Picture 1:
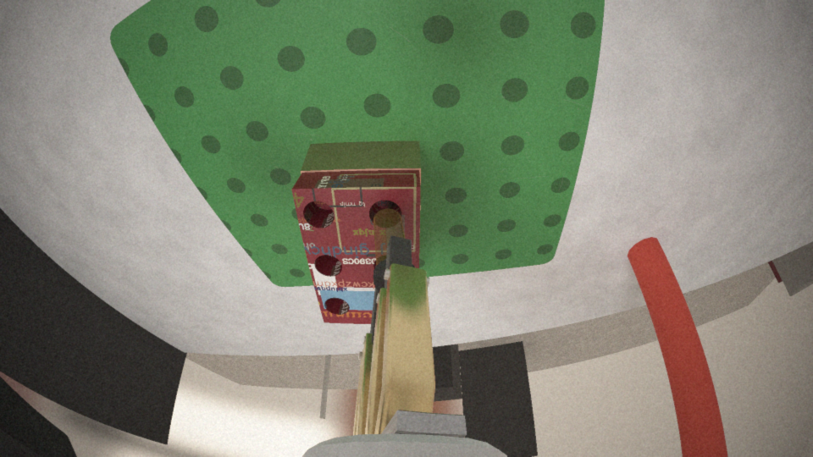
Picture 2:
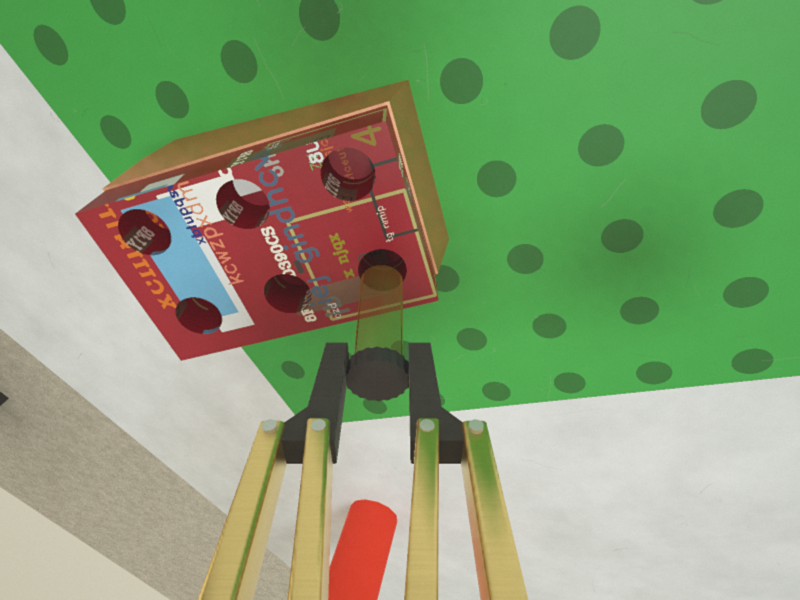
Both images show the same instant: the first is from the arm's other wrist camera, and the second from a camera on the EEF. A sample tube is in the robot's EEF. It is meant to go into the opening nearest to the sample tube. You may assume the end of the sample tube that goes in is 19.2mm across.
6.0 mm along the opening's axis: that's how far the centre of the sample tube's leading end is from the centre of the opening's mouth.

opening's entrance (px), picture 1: (385, 214)
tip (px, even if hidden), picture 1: (387, 219)
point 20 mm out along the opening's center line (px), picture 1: (383, 230)
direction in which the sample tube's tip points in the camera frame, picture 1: [-0.12, -0.59, 0.80]
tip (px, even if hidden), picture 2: (381, 280)
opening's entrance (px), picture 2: (382, 270)
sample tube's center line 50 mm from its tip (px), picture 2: (378, 363)
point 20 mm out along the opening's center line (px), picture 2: (381, 294)
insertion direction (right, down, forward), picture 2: [0.00, -0.57, 0.82]
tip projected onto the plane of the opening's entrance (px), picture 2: (382, 273)
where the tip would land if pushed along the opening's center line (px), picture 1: (387, 214)
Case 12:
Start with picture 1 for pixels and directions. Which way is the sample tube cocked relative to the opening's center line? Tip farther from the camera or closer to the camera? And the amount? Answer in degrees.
closer, 1.1°
